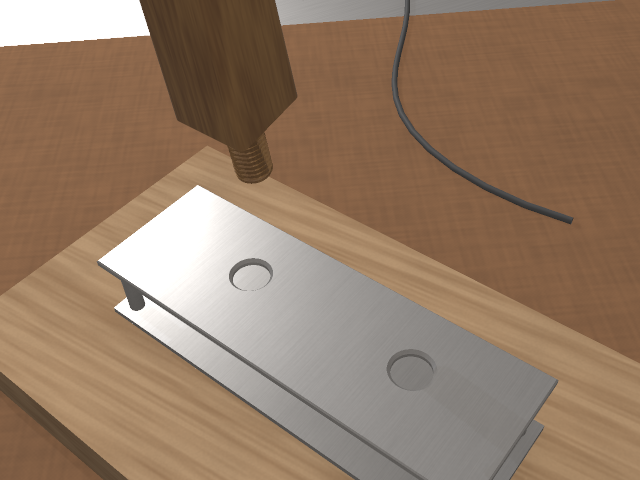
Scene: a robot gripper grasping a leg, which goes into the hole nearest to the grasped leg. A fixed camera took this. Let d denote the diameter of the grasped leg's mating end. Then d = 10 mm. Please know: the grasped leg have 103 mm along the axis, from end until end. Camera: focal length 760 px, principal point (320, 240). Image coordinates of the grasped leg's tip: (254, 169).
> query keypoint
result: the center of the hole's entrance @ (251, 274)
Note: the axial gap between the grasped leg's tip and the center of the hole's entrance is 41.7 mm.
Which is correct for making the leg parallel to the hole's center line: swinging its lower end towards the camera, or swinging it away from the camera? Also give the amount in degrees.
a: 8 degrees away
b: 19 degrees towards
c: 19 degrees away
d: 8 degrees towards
d
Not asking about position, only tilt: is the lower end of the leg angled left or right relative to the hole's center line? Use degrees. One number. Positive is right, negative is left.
5
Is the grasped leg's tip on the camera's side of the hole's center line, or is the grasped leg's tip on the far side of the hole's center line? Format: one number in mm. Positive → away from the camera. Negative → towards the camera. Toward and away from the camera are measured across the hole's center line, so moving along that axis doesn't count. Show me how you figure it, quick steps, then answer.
Lower end at (254, 169), hole at (251, 274)
Gap along the axis ≈ 41.7 mm
Pushed straight in, it lands at (269, 278)
Its miss has a component of 6.9 px towards the camera
Scale that way ≈ 2.48 px/mm
Offset = 6.9 / 2.48 = 2.8 mm
So: -2.8
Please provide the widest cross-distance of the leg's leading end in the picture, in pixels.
37 px
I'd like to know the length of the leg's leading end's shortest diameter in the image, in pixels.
28 px
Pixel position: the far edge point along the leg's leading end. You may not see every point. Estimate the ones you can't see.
(251, 156)
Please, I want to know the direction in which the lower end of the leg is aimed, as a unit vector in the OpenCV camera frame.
[0.11, 0.58, 0.81]
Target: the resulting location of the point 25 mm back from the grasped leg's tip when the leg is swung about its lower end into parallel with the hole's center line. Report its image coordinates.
(243, 87)
